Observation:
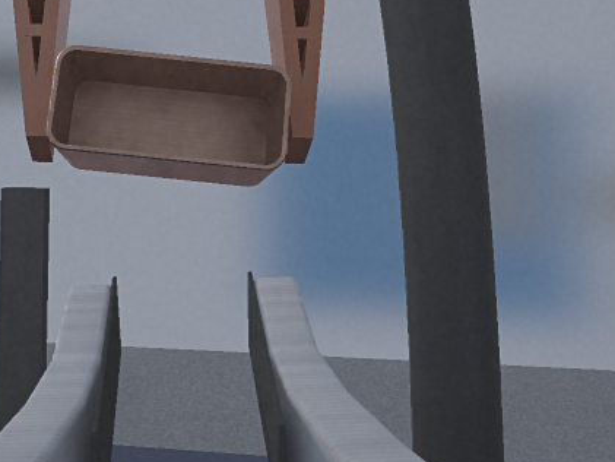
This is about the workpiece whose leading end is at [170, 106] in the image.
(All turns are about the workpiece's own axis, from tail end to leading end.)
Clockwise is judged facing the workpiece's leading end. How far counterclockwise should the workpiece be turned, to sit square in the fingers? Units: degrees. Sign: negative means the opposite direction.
6

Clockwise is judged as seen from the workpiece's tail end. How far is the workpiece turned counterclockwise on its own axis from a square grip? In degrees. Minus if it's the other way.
6
